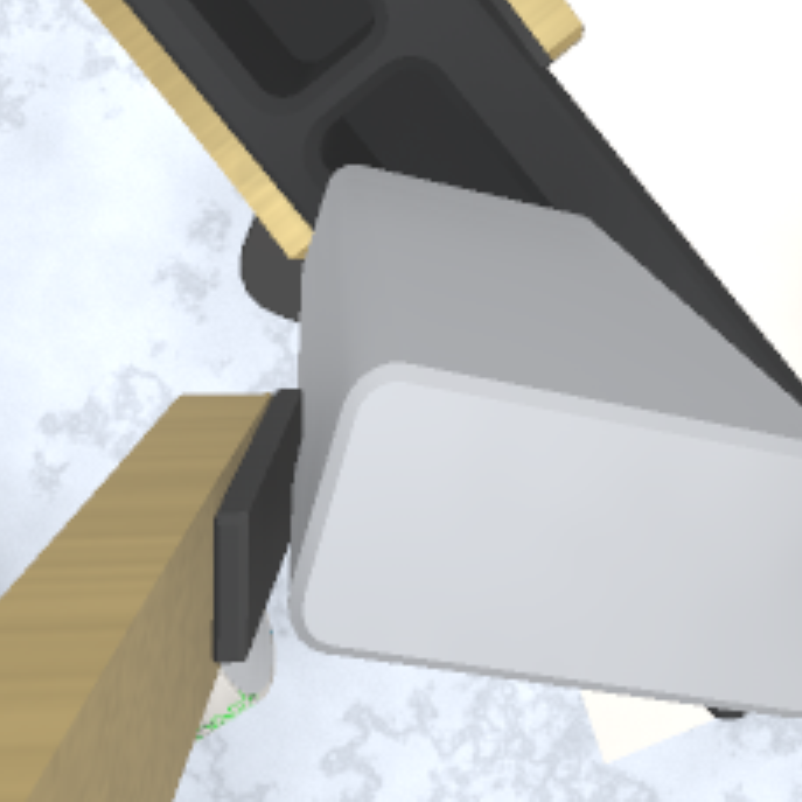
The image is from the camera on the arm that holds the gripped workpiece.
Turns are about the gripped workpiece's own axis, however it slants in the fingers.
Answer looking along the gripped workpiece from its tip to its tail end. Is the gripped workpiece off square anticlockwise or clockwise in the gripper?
anticlockwise
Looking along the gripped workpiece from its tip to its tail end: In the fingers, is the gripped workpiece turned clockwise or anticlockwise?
anticlockwise
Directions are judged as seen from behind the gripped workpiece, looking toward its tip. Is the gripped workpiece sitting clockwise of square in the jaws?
yes
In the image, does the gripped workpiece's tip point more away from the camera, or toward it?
away
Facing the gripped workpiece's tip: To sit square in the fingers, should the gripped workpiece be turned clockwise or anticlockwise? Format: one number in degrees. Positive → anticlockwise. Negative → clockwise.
-14.8
